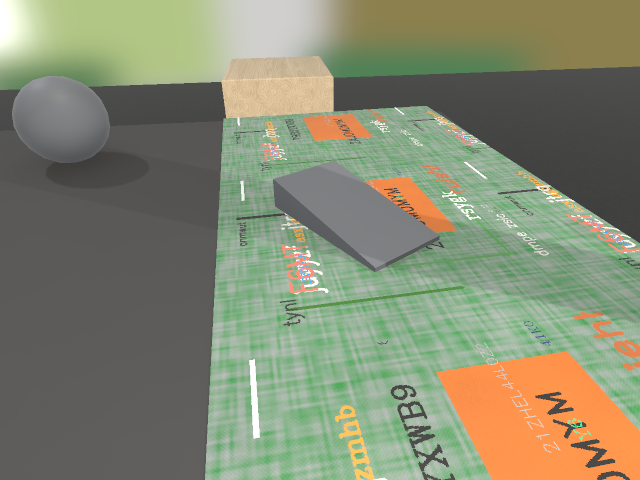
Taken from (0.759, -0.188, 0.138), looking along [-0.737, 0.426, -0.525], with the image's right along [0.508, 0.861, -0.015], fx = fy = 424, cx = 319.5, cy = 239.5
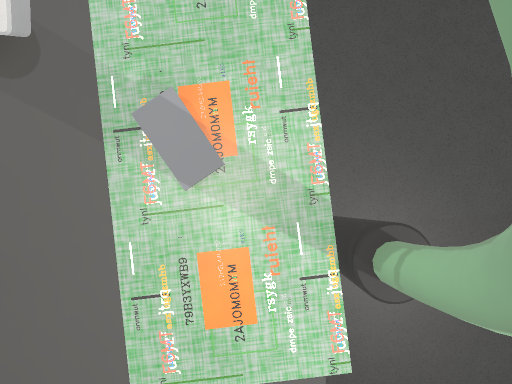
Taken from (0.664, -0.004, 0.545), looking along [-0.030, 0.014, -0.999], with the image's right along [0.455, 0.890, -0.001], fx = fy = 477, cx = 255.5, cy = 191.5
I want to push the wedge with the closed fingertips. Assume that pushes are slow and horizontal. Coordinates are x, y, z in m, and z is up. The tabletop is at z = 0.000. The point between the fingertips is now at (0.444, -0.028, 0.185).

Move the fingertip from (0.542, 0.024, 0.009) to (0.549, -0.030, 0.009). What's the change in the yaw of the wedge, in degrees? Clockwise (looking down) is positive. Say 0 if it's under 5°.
16
